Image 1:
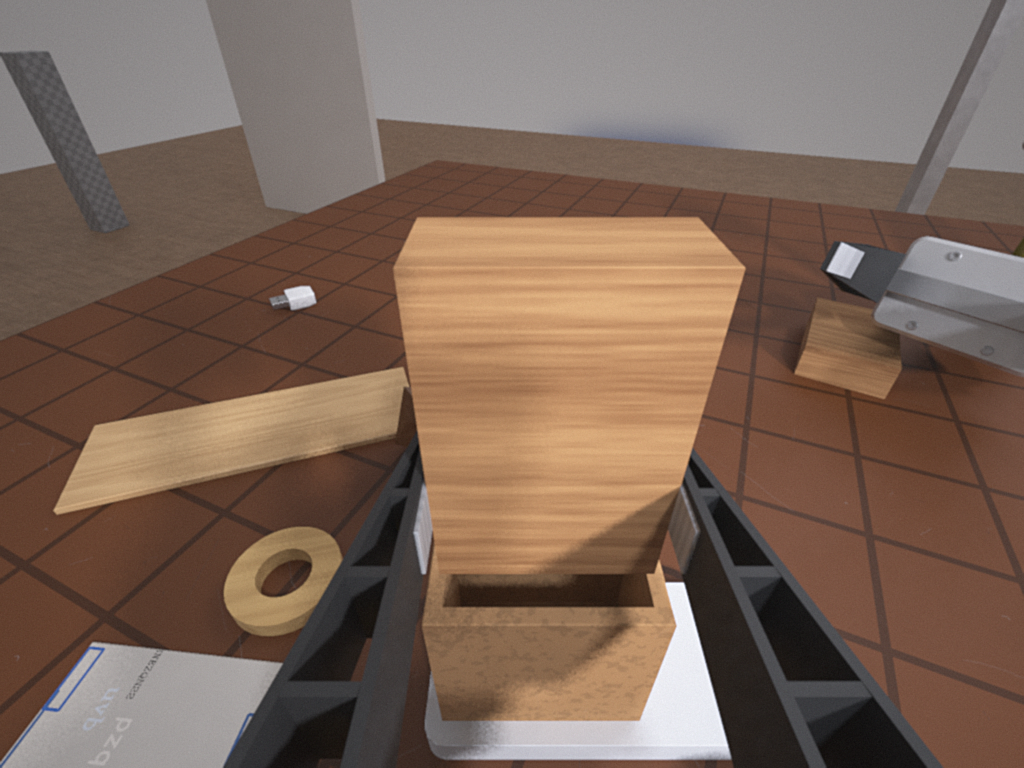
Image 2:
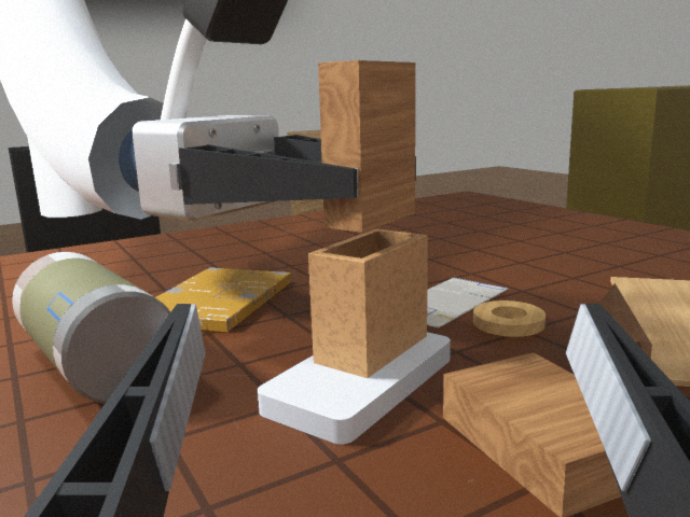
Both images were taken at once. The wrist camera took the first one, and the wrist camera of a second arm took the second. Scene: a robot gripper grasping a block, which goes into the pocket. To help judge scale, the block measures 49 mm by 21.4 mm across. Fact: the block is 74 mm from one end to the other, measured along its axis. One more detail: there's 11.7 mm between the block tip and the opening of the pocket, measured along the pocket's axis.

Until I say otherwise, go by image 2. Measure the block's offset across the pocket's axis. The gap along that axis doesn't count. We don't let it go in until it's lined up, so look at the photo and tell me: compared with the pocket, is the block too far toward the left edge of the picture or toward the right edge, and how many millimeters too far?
Toward the right edge, 0.8 mm
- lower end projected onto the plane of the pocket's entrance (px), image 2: (372, 243)
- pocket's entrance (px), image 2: (370, 243)
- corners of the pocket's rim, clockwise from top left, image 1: (451, 526), (635, 526), (654, 607), (442, 607)
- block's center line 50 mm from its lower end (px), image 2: (370, 116)
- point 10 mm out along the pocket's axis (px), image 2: (370, 223)
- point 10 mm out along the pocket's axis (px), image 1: (547, 540)
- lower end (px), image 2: (371, 220)
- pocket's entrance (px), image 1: (545, 564)
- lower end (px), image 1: (544, 534)
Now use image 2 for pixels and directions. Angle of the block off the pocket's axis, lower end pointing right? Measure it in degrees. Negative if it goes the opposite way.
0
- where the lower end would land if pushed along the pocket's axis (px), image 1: (542, 562)
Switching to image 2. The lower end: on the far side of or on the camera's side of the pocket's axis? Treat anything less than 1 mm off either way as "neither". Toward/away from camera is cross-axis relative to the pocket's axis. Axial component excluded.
neither
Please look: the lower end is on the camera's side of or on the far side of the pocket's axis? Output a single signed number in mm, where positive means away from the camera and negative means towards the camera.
0.4
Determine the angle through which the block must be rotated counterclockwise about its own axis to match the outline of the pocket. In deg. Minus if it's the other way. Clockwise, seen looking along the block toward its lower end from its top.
0
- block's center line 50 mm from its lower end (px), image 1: (555, 366)
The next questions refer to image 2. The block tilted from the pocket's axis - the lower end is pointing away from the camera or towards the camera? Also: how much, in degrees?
0°
